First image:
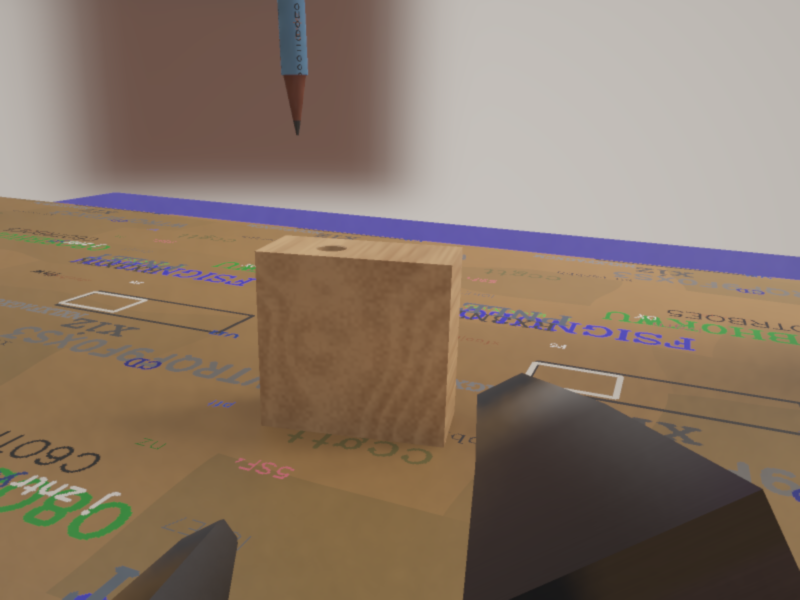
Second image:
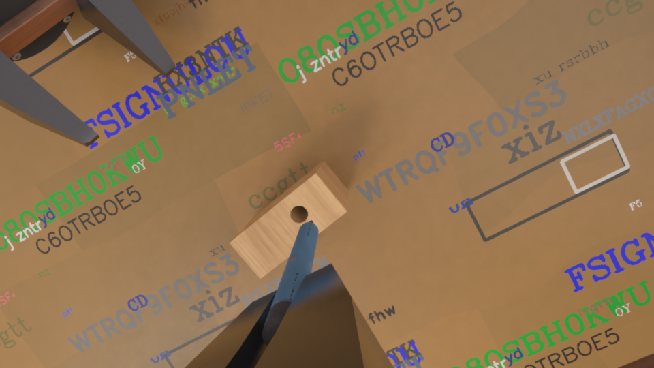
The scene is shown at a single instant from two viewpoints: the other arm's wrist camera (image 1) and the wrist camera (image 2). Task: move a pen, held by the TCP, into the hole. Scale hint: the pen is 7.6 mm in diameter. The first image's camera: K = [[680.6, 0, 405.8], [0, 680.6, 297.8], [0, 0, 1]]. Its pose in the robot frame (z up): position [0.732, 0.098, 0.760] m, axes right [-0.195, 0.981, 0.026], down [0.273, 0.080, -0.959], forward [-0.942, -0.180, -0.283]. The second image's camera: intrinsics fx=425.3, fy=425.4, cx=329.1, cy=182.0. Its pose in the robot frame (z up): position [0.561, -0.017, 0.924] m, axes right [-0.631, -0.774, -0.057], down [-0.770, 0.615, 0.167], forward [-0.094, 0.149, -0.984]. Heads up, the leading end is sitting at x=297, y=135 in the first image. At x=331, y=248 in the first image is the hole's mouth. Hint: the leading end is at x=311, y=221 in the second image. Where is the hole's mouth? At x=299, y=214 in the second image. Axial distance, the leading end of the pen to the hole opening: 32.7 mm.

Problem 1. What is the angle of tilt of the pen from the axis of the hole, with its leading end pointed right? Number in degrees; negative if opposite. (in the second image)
-2
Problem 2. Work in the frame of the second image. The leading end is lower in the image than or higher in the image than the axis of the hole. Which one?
Higher
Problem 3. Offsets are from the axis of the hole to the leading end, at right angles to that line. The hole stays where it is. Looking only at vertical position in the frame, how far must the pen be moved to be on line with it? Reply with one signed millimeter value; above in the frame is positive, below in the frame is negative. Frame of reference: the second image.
-5.3 mm
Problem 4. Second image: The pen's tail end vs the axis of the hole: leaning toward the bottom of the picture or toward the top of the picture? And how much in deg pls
Up, 1°
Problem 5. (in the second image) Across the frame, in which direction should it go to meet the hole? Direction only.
left
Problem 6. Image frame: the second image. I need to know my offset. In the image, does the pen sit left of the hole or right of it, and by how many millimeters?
Right of it, 9.7 mm
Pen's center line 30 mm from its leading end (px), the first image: x=292, y=26
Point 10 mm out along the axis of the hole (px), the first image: x=331, y=215
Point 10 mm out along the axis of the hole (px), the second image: x=296, y=219
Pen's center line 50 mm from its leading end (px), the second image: x=301, y=259
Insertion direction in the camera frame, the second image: [0.06, -0.17, 0.98]
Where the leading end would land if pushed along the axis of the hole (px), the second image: x=318, y=204
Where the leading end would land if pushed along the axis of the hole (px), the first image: x=299, y=244
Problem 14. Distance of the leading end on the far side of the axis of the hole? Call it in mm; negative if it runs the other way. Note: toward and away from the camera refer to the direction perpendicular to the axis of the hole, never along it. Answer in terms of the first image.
+5.4
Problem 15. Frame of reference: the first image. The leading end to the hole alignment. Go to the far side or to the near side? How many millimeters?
Near side, 5.4 mm
